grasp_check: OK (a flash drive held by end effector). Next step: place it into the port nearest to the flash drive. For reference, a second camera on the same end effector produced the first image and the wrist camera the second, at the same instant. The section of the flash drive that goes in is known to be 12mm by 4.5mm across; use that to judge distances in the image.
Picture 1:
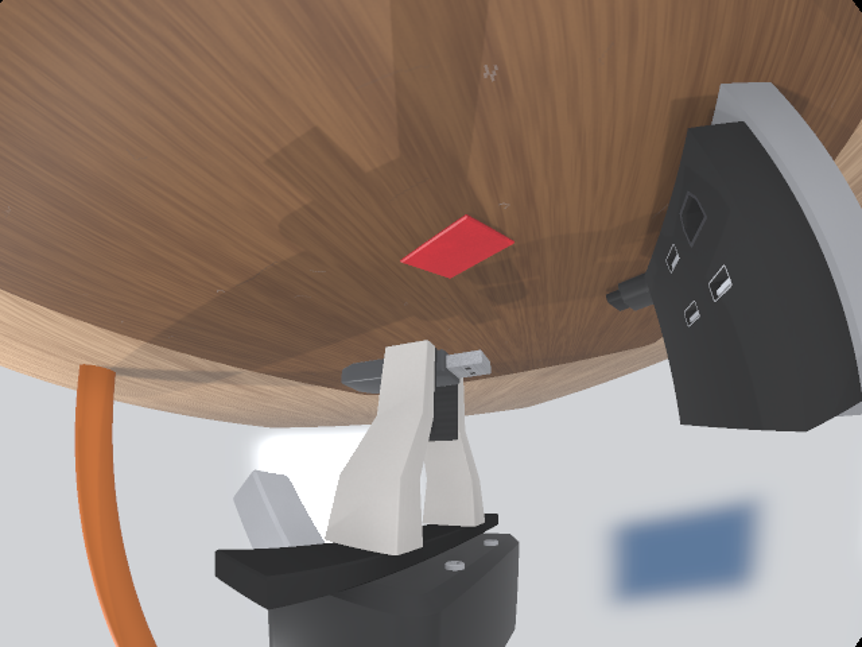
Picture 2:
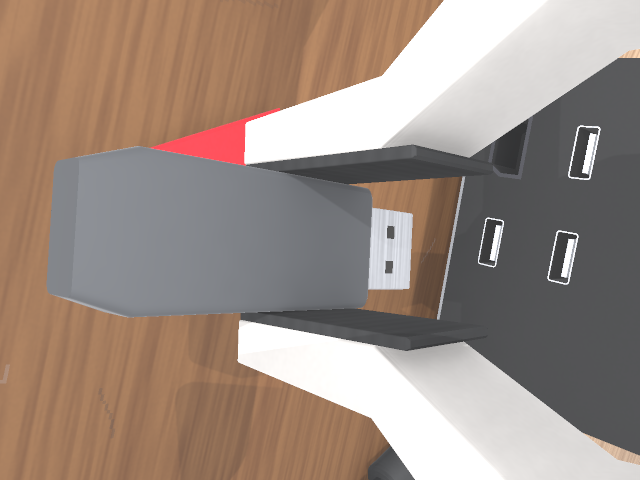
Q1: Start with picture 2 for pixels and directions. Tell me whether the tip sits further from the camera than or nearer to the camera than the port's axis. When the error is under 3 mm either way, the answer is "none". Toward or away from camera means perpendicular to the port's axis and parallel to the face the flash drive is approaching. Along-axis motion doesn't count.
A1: none
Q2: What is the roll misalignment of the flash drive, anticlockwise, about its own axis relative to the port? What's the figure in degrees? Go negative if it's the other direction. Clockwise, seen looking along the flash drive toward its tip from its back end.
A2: 9.9
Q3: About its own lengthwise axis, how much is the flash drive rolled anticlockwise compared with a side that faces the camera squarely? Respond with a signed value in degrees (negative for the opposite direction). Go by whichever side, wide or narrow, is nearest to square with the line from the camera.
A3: 1.5
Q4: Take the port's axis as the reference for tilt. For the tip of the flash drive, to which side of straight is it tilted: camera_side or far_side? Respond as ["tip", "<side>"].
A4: ["tip", "camera_side"]
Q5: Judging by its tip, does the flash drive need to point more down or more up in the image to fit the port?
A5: up
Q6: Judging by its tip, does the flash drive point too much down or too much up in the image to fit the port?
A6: down
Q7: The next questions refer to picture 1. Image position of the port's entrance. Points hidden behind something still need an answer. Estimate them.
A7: [691, 314]
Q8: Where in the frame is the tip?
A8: [486, 362]
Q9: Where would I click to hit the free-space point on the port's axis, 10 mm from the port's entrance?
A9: [665, 321]
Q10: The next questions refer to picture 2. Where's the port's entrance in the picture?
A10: [562, 257]
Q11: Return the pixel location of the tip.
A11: [400, 250]
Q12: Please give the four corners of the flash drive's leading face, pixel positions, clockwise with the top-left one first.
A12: [391, 213], [413, 213], [410, 289], [387, 287]
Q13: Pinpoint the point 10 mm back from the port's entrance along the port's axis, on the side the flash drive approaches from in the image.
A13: [546, 257]
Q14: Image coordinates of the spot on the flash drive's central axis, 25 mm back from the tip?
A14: [285, 242]
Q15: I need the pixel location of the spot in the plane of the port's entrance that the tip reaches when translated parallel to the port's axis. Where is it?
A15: [563, 252]
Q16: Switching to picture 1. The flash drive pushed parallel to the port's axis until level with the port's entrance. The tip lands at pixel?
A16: [692, 313]
